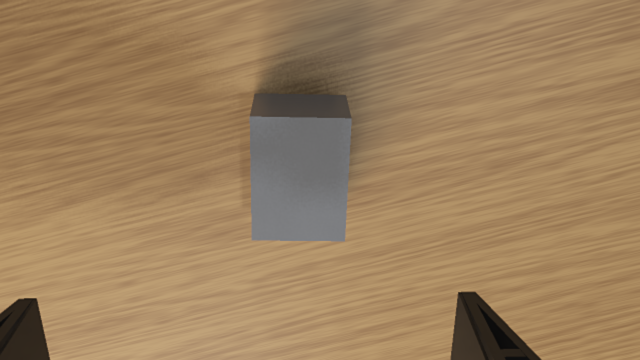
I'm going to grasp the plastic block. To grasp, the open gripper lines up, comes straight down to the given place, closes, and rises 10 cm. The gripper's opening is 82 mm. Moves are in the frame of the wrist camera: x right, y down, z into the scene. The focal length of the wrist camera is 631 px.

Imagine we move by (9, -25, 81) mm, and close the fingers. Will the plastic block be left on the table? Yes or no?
Yes

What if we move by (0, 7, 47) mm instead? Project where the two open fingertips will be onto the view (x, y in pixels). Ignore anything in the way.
(120, 317) and (417, 312)
